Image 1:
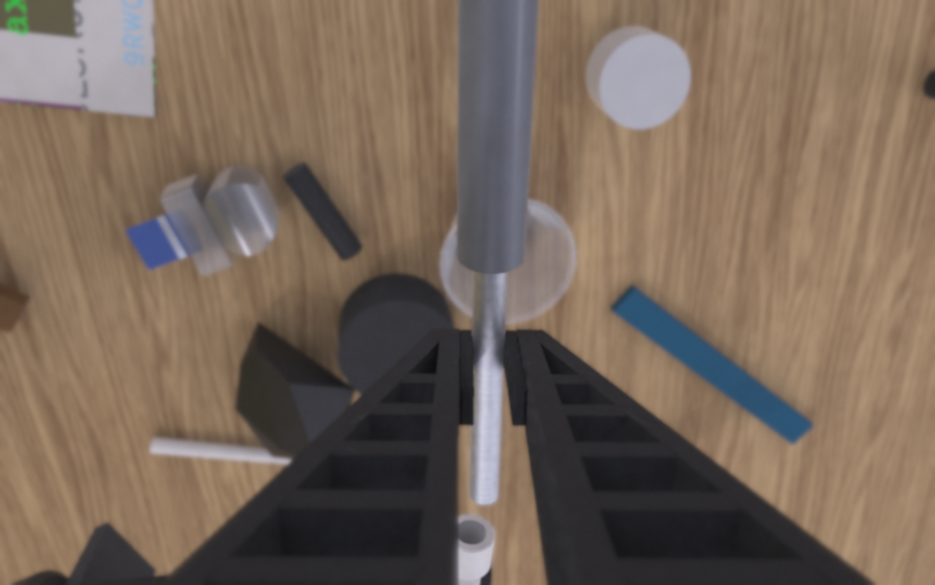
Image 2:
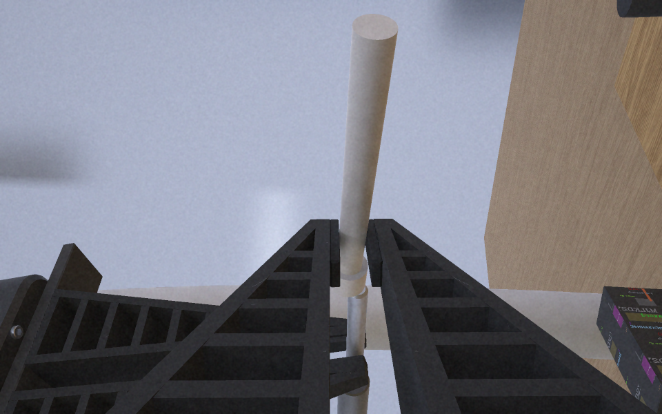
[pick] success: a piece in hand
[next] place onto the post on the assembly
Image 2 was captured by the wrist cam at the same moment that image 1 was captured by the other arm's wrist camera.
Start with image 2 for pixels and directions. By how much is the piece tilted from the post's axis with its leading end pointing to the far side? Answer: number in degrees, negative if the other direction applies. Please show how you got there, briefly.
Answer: Leading end at (347, 282)
50 mm back along its center line: (361, 153)
If it were straight, that would be at (351, 140)
The difference has a component of 11.8 px to the near side
At about 2.99 px/mm, that's 11.8 / 2.99 = 3.9 mm
Its back end leans asin(3.9 / 50) = 4° that way, so its leading end points to the far side
So: 4
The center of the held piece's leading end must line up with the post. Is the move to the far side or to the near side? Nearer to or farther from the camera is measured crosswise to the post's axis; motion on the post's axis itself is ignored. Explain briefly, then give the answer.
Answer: Image 2: leading end at (347, 282), post at (358, 288)
Image 1: leading end at (471, 532), post at (483, 497)
Let g be the gap along the axis, d the offset away from image 2's camera, and s the offset to the right in image 2
s ≈ -3.0 mm
In image 2 it looks 1.6 mm out along the axis: 0.6 g + 0.8 d + 0.01 s = 1.6
In image 1 it looks 6.9 mm out along the axis: 0.72 g - 0.07 d - 0.69 s = 6.9
Solving: g = 6.4 mm, d = -2.8 mm
So: far side
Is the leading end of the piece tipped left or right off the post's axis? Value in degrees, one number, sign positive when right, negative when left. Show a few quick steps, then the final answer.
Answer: Leading end at (347, 282)
50 mm back along its center line: (361, 153)
If it were straight, that would be at (351, 140)
The difference has a component of 10.6 px right
At about 4.7 px/mm, that's 10.6 / 4.7 = 2.3 mm
Its back end leans asin(2.3 / 50) = 3° that way, so its leading end points left
So: -3
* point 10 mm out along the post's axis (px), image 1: (482, 533)
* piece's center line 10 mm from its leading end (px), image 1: (466, 565)
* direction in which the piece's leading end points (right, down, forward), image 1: [0.09, -0.84, -0.53]
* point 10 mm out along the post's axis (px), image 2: (359, 266)
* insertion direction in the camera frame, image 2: [0.00, 0.70, 0.71]
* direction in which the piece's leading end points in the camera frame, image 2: [-0.04, 0.64, 0.76]
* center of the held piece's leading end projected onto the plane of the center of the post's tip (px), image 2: (347, 296)
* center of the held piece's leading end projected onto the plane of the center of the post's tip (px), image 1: (471, 508)
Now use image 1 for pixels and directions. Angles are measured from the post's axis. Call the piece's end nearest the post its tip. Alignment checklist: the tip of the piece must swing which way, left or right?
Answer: left
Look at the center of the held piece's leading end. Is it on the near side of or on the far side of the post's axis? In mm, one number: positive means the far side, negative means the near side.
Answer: -3.3
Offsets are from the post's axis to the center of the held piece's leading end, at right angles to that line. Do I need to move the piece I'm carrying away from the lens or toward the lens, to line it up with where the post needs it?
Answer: I need to move it away from the lens.
